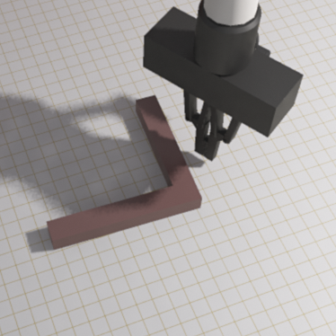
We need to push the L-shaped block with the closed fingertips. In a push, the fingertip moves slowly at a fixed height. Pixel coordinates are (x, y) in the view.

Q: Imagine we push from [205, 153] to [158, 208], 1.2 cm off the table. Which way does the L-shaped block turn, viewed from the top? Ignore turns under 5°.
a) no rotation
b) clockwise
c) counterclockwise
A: b
